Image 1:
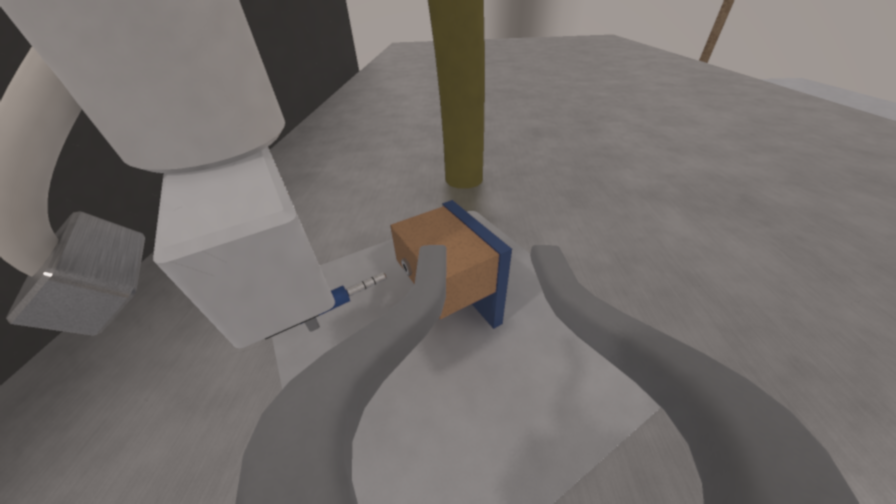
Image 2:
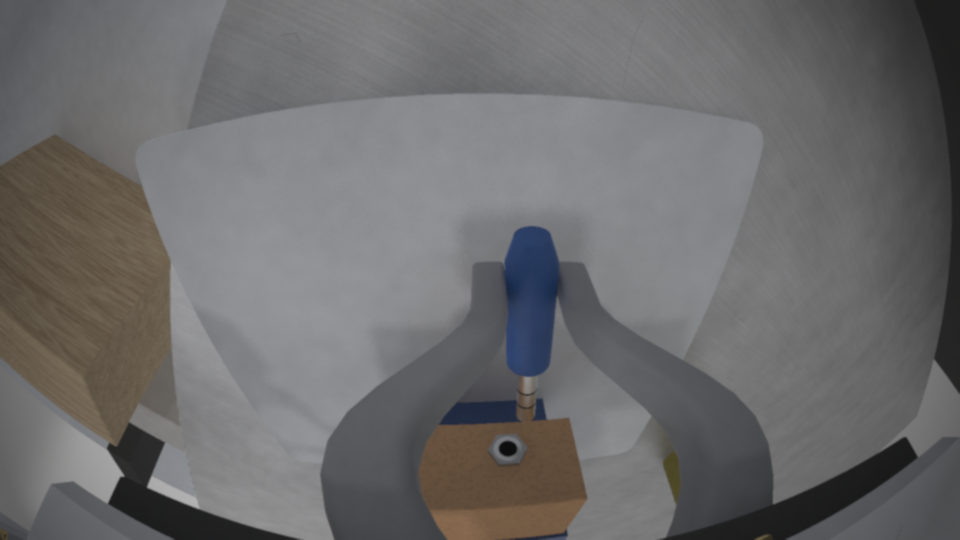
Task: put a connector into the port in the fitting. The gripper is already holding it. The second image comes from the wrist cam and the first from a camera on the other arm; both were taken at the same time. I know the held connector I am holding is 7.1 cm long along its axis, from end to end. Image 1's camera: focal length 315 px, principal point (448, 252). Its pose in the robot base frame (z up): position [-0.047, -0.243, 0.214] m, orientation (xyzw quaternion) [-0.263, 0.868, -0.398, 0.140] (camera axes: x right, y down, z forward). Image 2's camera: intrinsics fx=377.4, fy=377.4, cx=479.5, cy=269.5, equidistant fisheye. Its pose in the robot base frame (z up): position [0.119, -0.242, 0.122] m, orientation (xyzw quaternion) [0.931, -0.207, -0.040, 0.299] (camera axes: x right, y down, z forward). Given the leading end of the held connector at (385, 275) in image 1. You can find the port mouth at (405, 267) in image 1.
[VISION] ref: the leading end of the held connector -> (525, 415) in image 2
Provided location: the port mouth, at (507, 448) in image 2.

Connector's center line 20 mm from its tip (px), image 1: (359, 287)
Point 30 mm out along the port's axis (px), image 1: (366, 283)
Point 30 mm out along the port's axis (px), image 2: (513, 403)
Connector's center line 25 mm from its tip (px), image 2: (527, 370)
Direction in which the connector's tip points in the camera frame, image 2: [0.06, 0.81, 0.58]
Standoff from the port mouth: 14.4 mm
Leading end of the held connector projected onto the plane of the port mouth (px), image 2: (521, 435)
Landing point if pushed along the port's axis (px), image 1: (402, 268)
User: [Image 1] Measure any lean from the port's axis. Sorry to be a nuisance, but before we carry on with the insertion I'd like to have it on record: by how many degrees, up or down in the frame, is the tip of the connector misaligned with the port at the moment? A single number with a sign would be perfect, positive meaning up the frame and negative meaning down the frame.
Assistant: +2°
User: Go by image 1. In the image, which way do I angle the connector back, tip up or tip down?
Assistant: Tip down
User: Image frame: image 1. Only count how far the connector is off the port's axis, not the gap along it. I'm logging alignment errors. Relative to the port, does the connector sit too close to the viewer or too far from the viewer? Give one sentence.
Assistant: It sits too far from the viewer.
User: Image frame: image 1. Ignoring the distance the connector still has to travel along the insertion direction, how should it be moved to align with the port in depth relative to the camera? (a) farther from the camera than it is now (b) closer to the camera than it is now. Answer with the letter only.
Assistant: b
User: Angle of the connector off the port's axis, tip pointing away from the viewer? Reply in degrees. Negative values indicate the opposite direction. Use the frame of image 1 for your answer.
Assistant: 3
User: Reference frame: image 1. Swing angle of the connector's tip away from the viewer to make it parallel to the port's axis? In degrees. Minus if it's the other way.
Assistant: -3
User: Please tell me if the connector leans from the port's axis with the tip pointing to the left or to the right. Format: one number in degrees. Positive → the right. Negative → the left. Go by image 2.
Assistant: 3
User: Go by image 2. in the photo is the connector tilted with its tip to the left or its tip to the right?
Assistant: right
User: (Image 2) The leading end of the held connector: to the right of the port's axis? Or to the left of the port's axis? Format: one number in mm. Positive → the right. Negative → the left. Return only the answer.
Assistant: 4.3
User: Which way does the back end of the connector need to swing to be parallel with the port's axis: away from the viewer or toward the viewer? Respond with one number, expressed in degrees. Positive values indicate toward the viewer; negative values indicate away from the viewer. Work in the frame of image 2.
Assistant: -1
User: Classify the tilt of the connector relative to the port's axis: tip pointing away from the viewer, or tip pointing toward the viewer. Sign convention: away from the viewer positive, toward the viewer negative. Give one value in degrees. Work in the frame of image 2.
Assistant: 1
